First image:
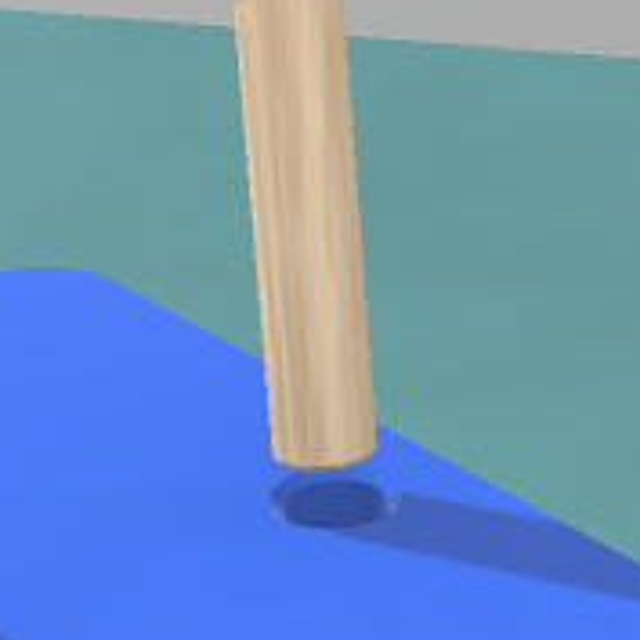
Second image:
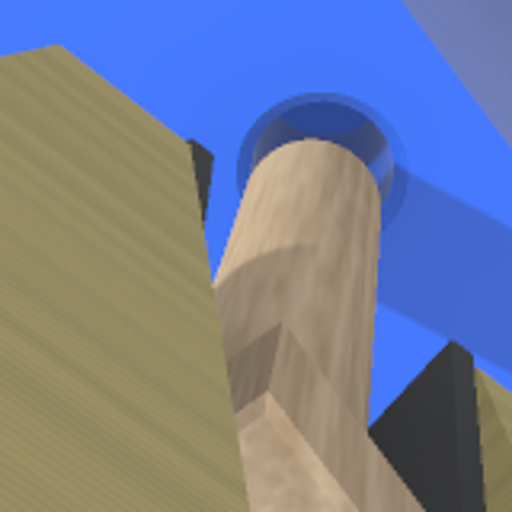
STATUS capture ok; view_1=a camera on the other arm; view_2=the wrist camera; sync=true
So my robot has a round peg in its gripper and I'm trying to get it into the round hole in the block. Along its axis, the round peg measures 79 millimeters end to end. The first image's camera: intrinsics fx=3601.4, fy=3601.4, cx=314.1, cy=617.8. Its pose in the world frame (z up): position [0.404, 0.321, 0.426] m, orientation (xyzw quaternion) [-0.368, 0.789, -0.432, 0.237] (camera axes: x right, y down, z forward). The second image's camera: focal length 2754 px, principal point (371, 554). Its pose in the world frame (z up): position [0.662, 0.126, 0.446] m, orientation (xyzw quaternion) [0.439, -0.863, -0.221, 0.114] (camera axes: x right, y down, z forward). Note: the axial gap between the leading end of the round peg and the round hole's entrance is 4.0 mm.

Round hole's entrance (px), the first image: (335, 496)
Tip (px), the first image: (325, 458)
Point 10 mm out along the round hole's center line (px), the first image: (328, 388)
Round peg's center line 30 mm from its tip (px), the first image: (296, 95)
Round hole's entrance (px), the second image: (322, 174)
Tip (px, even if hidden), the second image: (312, 206)
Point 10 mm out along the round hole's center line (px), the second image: (320, 234)
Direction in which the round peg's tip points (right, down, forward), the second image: [0.01, -0.30, 0.95]
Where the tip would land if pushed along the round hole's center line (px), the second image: (313, 183)
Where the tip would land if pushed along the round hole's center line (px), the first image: (328, 500)
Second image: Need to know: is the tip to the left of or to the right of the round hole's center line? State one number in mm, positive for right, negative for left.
-0.6
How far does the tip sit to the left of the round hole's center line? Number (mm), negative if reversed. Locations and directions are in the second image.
0.6
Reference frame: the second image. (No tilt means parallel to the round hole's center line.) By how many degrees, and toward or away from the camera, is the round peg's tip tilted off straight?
11 degrees, away from the camera.
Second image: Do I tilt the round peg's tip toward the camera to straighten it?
Yes.
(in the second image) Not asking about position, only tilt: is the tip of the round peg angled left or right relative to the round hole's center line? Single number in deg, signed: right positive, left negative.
1
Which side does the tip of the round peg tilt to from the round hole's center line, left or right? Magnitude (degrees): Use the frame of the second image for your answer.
Right, 1°
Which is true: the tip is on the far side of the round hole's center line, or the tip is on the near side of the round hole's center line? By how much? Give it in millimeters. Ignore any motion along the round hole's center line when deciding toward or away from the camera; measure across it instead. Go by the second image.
Far side, 0.6 mm
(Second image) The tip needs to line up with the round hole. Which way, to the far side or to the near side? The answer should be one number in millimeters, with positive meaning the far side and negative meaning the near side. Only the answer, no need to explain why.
-0.6
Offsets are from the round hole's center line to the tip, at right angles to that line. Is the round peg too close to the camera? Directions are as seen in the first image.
Yes.
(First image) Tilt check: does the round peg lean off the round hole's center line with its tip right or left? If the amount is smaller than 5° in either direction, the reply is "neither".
neither
